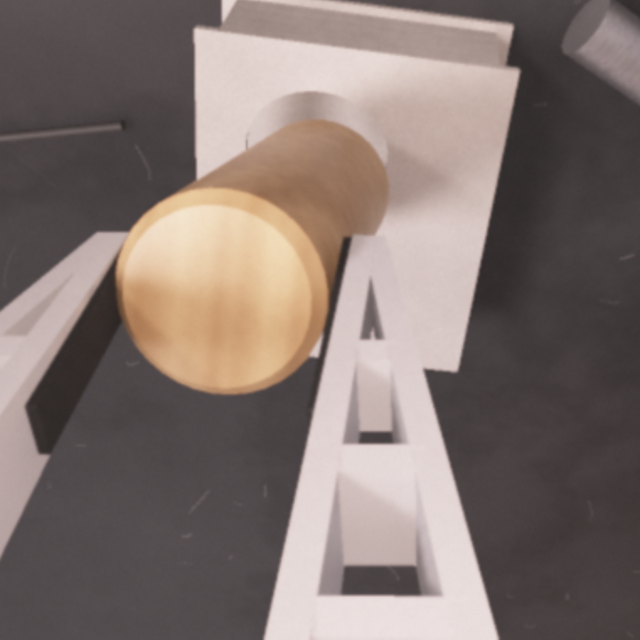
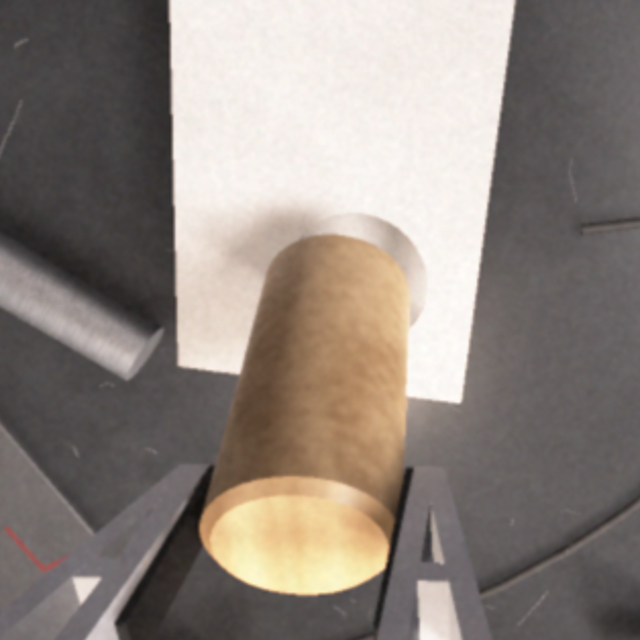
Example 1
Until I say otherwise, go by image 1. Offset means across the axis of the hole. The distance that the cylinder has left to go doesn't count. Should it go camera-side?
Yes.

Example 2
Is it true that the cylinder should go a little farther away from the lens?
No

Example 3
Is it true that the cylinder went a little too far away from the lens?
Yes

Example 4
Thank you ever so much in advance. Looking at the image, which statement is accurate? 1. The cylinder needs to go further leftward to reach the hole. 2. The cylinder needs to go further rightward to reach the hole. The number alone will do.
1

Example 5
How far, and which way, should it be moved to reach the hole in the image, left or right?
2.4 mm left

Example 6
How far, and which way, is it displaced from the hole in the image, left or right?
2.4 mm right

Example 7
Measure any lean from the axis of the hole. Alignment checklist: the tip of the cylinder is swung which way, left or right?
right

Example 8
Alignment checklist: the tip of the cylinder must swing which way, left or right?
left

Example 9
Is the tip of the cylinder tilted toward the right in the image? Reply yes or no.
yes

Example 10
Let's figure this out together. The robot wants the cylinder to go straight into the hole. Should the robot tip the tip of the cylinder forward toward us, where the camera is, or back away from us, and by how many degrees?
Forward toward us, 19 degrees.

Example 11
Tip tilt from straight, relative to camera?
19° away from the camera.

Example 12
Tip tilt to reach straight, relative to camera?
19° toward the camera.
